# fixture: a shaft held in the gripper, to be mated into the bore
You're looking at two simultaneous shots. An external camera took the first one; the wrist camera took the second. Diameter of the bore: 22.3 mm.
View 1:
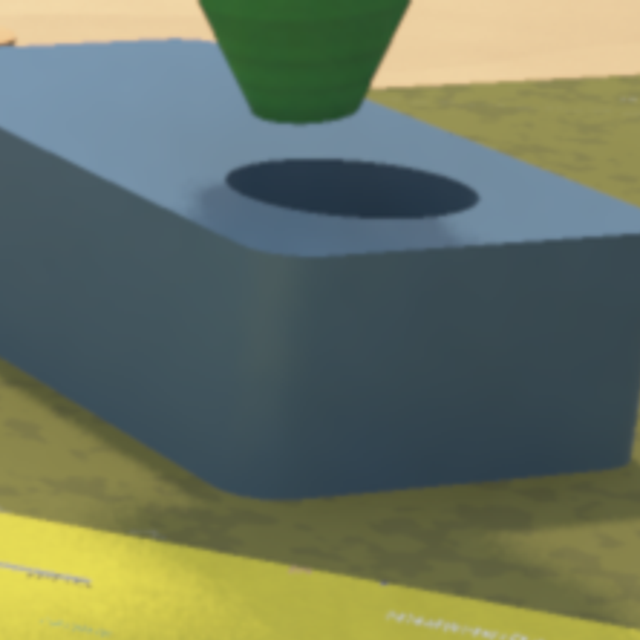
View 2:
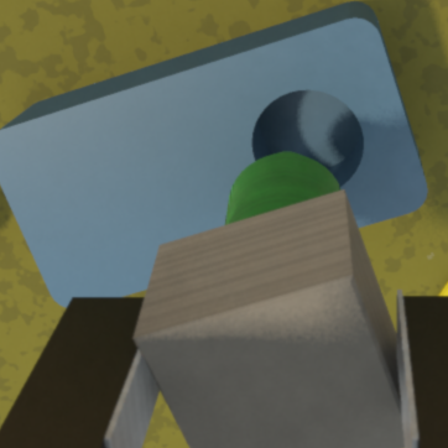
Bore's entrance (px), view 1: [351, 187]
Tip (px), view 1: [305, 109]
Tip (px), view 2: [287, 173]
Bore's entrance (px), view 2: [307, 144]
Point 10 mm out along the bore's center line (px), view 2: [305, 160]
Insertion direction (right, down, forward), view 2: [0.03, -0.28, 0.96]
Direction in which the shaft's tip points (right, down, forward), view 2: [-0.02, -0.40, 0.92]
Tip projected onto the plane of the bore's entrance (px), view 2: [289, 163]
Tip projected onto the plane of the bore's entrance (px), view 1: [297, 176]
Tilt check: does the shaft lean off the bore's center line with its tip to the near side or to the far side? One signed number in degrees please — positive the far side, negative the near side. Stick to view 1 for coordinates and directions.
4.7
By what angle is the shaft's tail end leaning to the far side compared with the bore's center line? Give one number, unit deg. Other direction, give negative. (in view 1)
-4.7
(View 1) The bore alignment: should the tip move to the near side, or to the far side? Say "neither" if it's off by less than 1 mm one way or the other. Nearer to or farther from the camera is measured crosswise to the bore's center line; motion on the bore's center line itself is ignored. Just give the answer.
Near side
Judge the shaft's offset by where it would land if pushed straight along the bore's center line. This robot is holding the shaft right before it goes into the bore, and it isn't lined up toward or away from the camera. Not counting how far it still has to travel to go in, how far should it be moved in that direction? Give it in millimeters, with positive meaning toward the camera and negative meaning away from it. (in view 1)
+3 mm
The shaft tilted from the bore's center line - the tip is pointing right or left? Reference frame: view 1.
Right
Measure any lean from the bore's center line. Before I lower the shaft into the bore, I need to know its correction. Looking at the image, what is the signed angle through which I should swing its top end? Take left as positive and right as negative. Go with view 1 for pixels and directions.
-6.1°
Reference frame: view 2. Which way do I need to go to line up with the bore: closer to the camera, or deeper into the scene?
Closer to the camera.
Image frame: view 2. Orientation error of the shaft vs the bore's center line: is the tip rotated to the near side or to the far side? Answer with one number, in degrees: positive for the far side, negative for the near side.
-6.5
